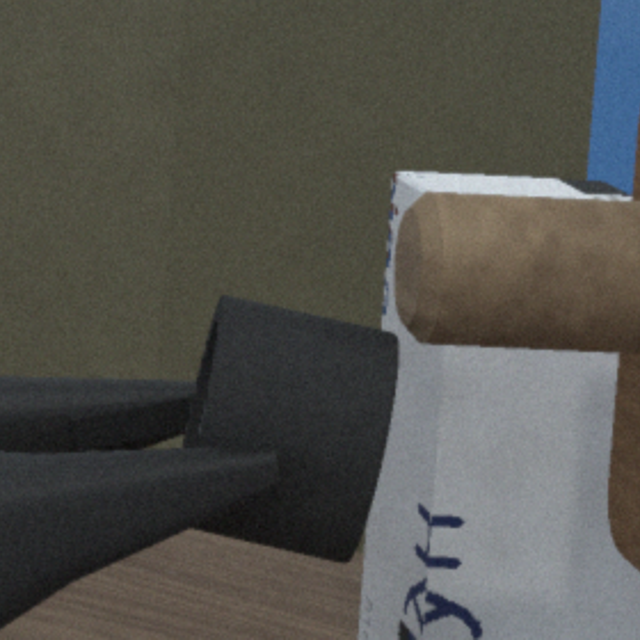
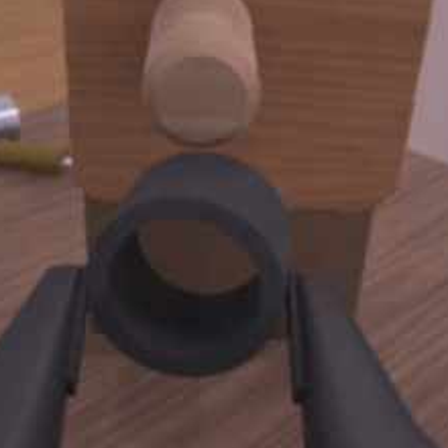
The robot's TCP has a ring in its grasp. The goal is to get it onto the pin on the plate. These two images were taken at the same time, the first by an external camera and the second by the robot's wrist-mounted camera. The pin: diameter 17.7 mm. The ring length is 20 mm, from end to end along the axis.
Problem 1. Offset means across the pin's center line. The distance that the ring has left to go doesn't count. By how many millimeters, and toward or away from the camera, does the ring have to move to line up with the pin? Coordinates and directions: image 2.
21 mm toward the camera.
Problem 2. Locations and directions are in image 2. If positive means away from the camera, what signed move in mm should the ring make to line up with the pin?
-21 mm
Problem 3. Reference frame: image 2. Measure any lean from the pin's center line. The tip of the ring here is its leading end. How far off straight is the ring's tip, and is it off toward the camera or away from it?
9°, away from the camera
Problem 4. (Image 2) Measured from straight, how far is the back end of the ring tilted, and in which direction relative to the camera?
9°, toward the camera
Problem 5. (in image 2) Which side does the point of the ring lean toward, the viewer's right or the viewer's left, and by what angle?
The viewer's right, 8°
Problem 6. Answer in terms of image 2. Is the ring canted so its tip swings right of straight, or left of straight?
Right
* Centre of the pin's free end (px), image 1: (407, 266)
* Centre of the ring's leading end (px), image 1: (371, 448)
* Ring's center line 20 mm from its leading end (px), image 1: (201, 410)
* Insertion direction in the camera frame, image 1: [1.00, 0.05, 0.04]
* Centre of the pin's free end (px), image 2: (200, 100)
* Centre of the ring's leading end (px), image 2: (203, 233)
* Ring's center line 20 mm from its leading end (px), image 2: (183, 290)
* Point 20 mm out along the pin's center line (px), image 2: (199, 162)
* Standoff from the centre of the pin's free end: 3 mm
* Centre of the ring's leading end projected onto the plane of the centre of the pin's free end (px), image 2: (203, 224)
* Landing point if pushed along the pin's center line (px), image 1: (396, 449)
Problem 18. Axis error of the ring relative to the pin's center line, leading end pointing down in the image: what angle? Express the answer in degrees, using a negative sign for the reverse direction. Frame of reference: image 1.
10
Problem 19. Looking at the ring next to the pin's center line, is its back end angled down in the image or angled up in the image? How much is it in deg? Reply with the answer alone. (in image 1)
Up, 10°
